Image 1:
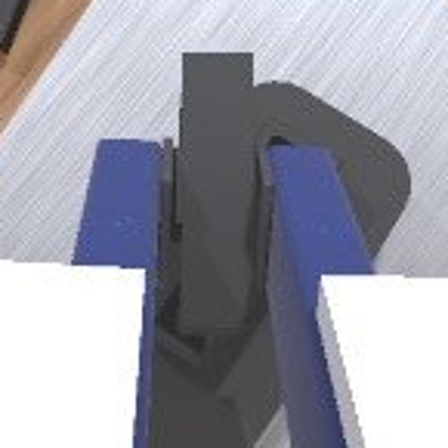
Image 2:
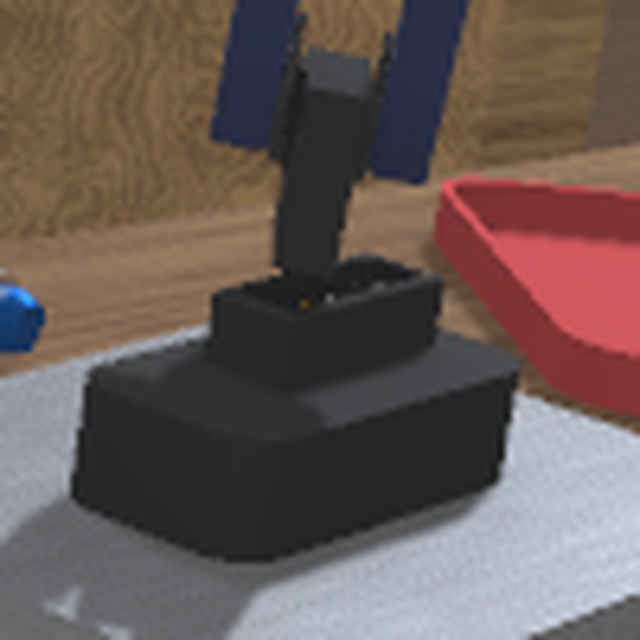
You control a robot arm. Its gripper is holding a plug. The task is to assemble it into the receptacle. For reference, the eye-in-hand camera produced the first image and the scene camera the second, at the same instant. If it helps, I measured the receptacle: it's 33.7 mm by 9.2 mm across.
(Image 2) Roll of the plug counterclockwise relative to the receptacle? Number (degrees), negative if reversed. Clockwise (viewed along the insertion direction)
33

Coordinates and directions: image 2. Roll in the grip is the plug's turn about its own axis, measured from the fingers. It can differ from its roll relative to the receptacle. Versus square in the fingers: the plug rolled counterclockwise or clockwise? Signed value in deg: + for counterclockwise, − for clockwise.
2

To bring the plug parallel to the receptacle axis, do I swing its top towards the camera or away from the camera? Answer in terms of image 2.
towards

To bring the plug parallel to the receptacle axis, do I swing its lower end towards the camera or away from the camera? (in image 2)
away

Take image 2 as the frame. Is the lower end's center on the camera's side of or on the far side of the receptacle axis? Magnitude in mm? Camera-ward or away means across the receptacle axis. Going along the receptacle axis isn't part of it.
far side, 2.7 mm

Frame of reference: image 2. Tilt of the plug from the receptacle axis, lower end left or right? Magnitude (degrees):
left, 3°

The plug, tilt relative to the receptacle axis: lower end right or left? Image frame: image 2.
left

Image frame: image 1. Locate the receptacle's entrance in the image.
(239, 243)

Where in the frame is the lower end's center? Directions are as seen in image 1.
(208, 221)

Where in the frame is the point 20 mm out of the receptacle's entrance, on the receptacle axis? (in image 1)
(244, 229)

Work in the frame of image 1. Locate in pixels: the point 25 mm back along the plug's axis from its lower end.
(218, 186)

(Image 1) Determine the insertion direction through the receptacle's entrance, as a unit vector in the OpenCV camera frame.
[0.09, 0.27, 0.96]

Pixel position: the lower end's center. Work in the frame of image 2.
(302, 249)

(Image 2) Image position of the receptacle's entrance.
(332, 283)

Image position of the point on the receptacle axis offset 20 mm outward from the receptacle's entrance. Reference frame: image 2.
(354, 143)

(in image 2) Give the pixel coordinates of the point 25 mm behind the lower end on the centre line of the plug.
(339, 74)

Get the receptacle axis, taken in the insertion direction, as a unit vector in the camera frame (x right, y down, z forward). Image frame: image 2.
[-0.12, 0.97, 0.22]

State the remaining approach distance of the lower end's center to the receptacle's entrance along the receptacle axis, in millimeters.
3.2 mm

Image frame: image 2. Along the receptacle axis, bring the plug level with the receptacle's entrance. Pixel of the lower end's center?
(298, 272)

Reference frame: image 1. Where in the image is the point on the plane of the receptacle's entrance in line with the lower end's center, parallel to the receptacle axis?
(208, 224)
